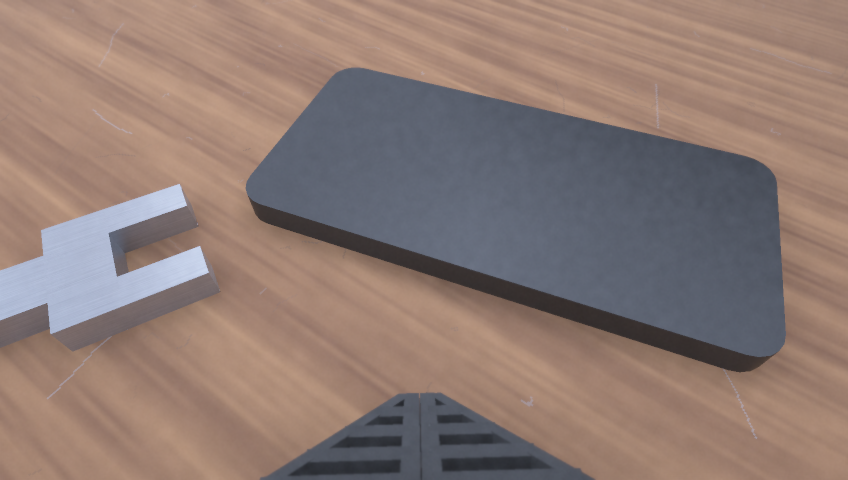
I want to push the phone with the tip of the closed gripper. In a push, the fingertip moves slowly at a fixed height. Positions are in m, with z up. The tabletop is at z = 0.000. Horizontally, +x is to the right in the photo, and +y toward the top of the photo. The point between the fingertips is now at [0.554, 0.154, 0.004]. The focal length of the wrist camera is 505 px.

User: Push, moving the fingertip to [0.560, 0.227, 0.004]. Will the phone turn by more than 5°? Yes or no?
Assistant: Yes

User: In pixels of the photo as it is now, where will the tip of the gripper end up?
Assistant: [439, 180]
